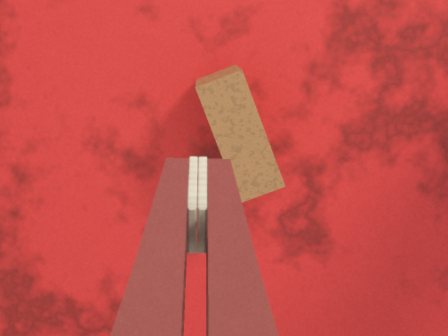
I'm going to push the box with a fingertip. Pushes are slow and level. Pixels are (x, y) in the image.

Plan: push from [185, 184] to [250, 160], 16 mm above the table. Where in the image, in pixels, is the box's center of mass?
[237, 129]

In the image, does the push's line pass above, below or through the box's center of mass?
Below it

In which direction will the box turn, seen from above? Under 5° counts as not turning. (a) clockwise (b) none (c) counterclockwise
c
